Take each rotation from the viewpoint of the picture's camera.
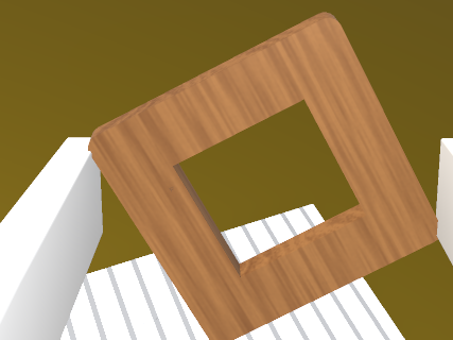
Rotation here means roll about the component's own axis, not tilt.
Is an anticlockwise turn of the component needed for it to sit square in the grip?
No

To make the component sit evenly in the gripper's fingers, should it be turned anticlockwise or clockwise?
Clockwise
